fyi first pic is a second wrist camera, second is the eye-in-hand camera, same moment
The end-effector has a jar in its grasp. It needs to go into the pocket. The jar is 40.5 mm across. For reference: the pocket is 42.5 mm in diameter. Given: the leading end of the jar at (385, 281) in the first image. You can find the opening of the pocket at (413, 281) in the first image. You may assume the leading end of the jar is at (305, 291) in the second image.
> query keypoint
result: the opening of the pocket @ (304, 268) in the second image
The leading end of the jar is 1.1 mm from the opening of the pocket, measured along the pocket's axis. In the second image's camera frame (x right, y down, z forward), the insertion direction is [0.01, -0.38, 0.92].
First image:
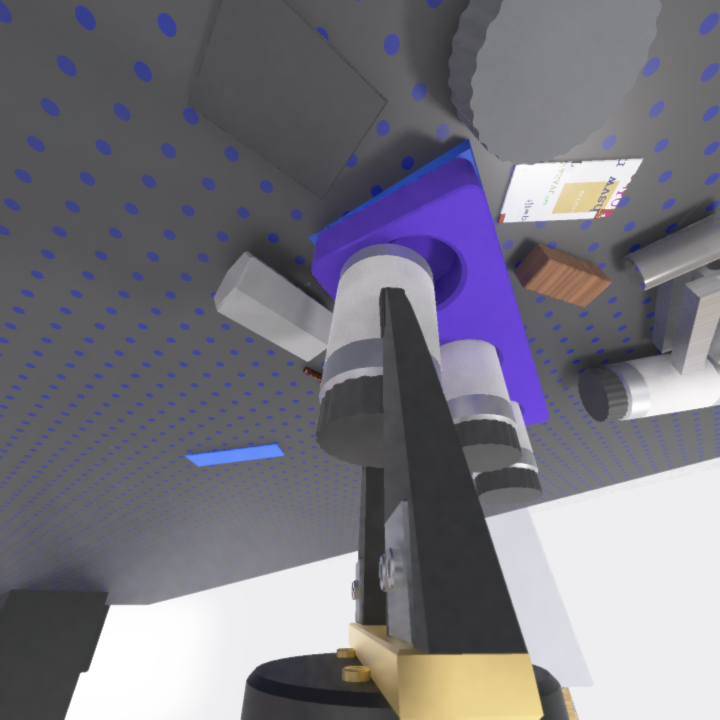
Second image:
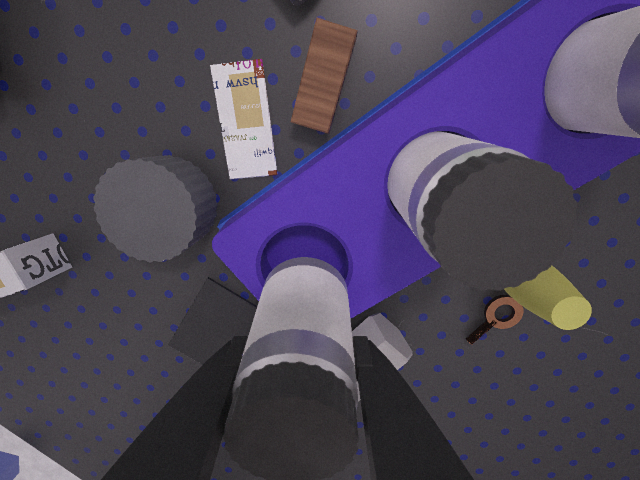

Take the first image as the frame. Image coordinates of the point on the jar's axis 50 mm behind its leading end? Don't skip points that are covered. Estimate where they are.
(382, 374)
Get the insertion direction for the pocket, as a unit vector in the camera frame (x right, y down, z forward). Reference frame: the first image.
[0.02, -0.80, 0.60]
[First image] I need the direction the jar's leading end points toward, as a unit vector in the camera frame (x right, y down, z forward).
[0.07, -0.79, 0.61]
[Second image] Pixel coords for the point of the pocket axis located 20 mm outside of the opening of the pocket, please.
(302, 290)
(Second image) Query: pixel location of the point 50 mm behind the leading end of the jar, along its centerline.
(297, 372)
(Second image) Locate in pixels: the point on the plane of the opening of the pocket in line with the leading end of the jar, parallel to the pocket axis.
(305, 290)
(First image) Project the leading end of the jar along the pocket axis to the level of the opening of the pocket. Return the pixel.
(385, 280)
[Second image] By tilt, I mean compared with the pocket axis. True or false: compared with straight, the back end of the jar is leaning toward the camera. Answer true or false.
false
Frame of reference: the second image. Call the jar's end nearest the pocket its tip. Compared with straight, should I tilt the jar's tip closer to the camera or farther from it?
Farther from the camera.
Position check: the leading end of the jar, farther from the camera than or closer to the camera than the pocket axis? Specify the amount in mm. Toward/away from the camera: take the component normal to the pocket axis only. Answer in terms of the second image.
Farther, 12.1 mm
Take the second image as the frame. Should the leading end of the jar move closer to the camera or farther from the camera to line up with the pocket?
Closer
